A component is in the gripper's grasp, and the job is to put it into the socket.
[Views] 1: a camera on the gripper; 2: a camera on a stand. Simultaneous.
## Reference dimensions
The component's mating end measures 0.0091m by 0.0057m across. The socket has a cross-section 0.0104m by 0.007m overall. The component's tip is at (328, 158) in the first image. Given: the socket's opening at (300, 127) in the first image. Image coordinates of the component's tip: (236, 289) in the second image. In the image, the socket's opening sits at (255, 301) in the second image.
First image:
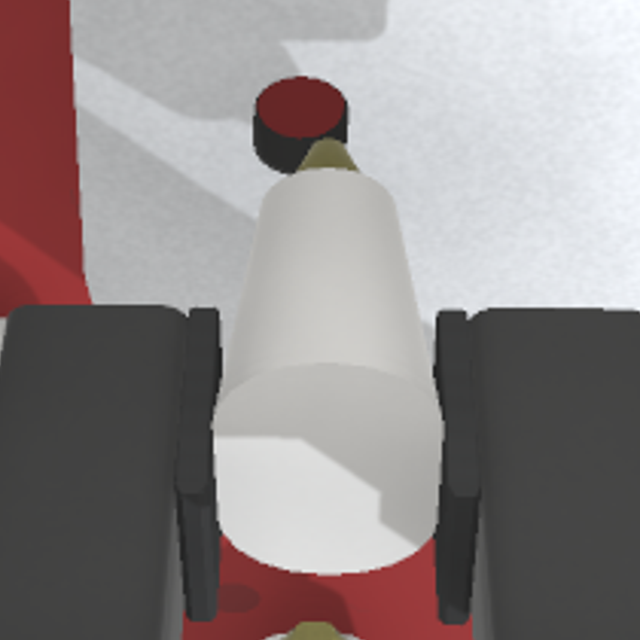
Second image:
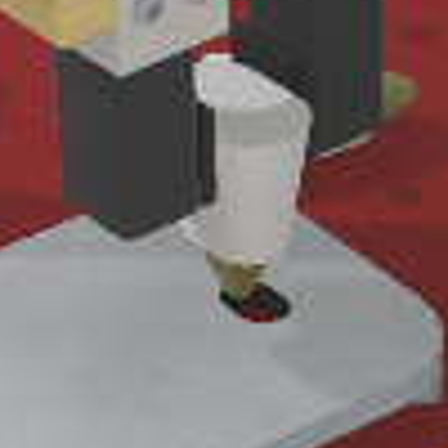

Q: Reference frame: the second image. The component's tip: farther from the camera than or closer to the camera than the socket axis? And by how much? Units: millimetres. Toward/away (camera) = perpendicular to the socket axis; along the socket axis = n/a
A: 0 mm
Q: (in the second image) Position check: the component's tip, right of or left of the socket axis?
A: left
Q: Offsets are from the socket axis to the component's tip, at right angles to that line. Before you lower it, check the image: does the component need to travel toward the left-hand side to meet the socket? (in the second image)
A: No
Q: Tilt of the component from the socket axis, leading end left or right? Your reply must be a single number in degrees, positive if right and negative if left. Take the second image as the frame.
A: 0
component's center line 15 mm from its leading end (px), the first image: (328, 309)
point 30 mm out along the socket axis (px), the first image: (293, 451)
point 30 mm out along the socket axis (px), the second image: (252, 107)
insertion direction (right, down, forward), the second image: [0.01, 0.87, 0.49]
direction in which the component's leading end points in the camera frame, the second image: [0.01, 0.87, 0.49]
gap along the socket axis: 2 mm
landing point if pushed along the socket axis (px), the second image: (236, 303)
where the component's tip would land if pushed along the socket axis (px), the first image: (328, 139)
